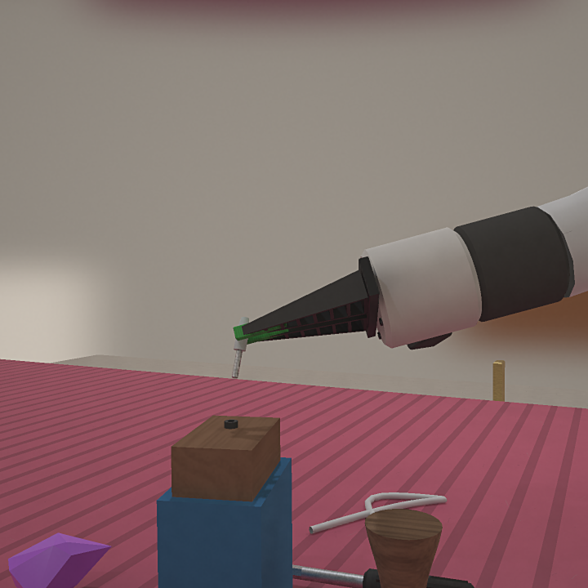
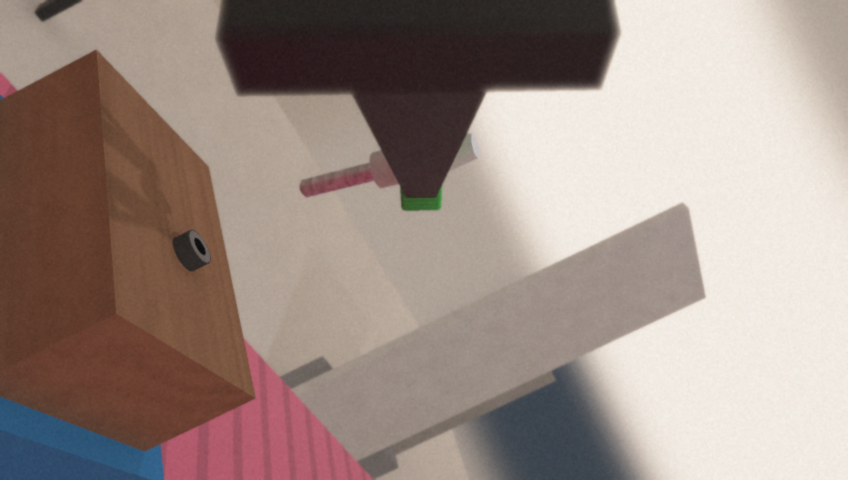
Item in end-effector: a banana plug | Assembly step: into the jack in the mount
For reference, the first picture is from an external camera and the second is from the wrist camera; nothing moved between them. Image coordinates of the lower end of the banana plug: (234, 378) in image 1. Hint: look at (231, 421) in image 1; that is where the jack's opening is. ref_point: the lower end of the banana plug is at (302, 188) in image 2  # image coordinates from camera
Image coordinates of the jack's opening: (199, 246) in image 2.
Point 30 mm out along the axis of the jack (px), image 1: (230, 373)
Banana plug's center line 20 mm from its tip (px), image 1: (240, 347)
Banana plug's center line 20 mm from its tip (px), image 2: (386, 167)
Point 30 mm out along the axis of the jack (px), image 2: (319, 186)
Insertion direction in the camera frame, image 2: [-0.90, 0.44, 0.07]
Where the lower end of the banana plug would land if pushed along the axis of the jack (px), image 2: (193, 243)
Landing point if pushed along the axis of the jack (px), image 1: (235, 420)

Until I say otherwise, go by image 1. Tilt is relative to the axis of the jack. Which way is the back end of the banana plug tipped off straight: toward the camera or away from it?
The back end is tipped away from the camera.

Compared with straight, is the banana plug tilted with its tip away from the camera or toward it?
It's tilted with its tip toward the camera.

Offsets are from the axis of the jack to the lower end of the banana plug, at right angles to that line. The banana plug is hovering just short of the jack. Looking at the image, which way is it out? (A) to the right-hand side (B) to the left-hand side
A

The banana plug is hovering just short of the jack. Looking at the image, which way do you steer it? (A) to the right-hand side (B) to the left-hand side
B

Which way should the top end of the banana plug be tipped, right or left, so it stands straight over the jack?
It should be tipped left.

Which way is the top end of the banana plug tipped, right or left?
It's tipped right.
